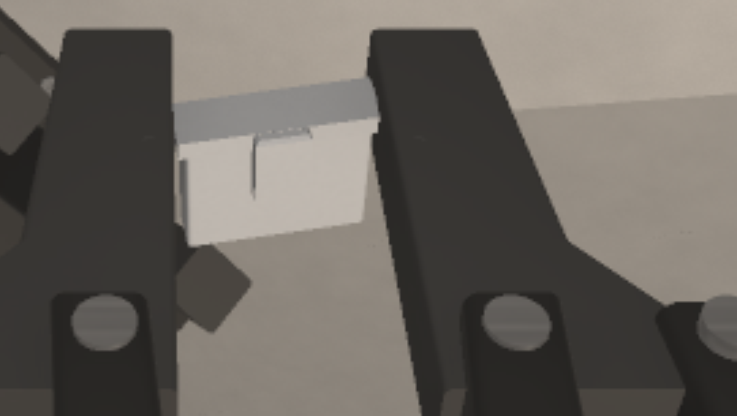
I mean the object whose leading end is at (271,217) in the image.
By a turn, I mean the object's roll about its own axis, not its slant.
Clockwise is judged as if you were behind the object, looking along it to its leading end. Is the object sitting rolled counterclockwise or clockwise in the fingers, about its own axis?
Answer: counterclockwise
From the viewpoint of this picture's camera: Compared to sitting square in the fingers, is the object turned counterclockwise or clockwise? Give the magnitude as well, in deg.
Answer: counterclockwise, 9°
